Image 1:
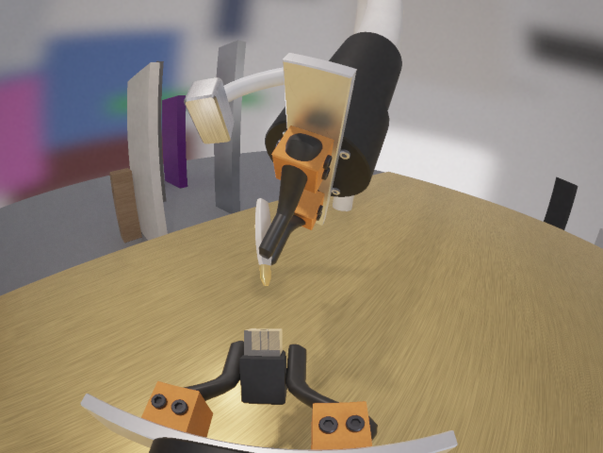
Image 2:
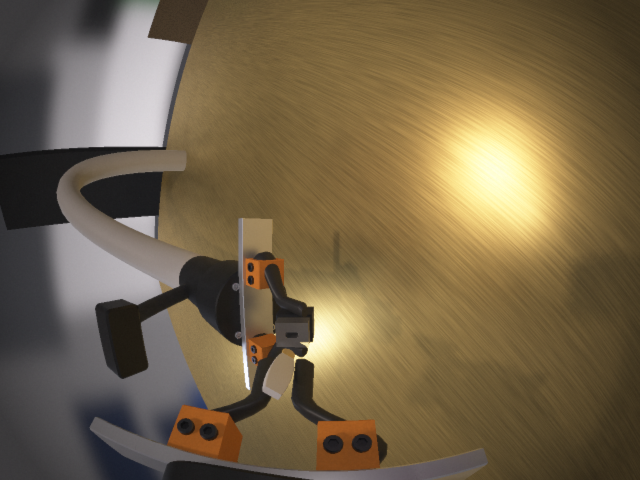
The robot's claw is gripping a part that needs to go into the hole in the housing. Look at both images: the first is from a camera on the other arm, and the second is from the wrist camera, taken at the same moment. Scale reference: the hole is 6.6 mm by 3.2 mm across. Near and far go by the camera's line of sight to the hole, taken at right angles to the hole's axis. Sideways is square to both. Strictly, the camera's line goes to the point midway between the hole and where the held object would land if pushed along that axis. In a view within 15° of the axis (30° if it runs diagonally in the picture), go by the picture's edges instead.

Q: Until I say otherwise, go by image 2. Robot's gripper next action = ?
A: Tilt the part's back end 3° further from the camera, pivoting on its tip. Roll it 32° anticlockwise, as seen from its back end. Shift the part 2 mm to the left. Then guide it straight in.

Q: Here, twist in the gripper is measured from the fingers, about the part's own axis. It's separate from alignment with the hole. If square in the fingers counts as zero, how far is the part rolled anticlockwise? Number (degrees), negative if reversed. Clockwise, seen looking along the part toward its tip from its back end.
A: -30
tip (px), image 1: (266, 285)
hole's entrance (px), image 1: (264, 329)
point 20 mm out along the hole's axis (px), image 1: (264, 281)
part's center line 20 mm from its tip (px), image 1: (263, 240)
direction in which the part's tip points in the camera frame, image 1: [0.09, 0.93, -0.35]
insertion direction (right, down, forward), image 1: [0.03, 0.94, -0.35]
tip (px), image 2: (289, 350)
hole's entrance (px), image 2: (291, 335)
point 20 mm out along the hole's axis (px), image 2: (285, 350)
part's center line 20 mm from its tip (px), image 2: (282, 368)
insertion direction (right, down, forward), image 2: [0.03, 0.01, 1.00]
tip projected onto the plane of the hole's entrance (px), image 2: (295, 336)
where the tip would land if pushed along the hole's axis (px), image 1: (266, 329)

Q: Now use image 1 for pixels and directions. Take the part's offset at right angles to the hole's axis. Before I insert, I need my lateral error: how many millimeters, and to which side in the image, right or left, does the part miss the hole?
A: 1 mm, right

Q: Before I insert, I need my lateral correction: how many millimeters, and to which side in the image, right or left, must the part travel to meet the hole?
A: 1 mm, left
